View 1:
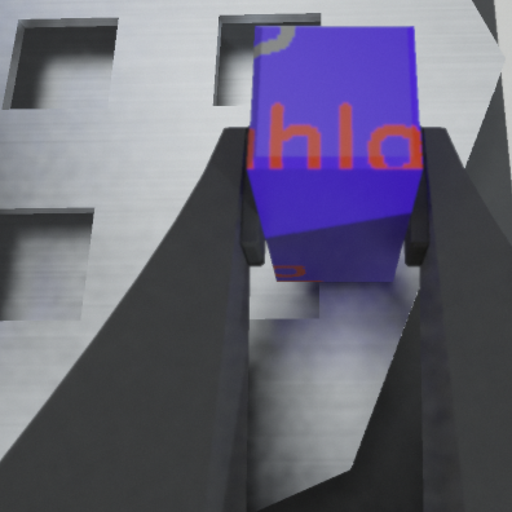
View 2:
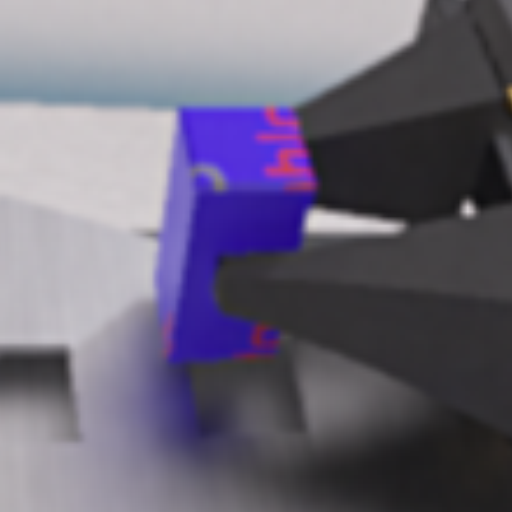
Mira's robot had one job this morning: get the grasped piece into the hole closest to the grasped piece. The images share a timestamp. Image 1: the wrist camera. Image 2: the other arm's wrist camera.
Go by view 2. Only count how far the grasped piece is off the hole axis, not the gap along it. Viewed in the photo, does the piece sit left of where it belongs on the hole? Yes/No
Yes
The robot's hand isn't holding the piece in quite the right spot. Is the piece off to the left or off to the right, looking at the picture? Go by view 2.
It's off to the left.
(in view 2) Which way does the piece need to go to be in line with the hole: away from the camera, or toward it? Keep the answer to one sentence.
It needs to go toward the camera.
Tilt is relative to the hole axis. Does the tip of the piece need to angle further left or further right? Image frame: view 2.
Further left
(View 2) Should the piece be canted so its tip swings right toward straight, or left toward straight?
Left
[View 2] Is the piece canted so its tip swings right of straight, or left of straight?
Right
